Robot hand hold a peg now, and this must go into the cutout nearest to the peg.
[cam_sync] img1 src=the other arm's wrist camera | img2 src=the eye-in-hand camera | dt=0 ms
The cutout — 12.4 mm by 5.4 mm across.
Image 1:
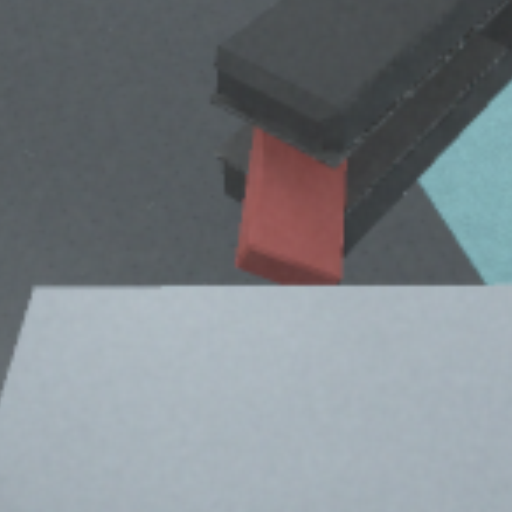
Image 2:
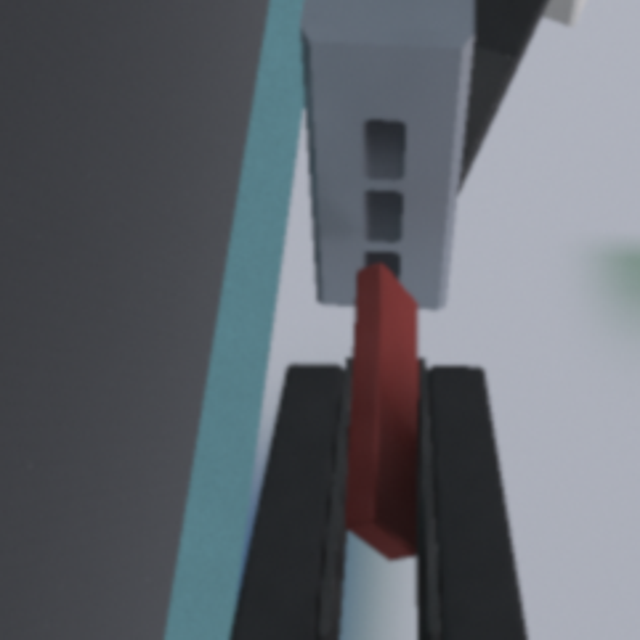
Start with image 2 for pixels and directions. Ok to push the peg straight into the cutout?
No. Roll the peg 27° clockwise, as seen from its tail end. Shift the peg 1.3 mm left and 2.0 mm to the near side. Then guide it straight in.
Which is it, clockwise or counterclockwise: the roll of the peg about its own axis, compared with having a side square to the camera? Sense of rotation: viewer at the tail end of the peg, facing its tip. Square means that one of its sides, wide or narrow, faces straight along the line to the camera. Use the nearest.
counterclockwise
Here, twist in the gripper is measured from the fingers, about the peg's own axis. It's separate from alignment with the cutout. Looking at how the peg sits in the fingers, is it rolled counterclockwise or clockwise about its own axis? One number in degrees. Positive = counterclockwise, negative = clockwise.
+27
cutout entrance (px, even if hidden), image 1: x=304, y=350
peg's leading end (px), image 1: x=287, y=275
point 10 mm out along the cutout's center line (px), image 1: x=308, y=270
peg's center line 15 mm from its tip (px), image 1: x=298, y=169
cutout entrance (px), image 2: x=382, y=217
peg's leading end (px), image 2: x=388, y=285
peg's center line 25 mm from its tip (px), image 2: x=382, y=511
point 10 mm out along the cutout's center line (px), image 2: x=377, y=290
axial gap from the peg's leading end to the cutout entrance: 8.2 mm
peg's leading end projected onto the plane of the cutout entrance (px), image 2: x=391, y=226
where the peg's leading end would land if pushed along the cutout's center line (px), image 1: x=283, y=341
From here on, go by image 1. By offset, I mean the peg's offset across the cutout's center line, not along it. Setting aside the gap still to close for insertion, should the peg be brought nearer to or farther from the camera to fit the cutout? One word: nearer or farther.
farther
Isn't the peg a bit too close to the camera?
Yes
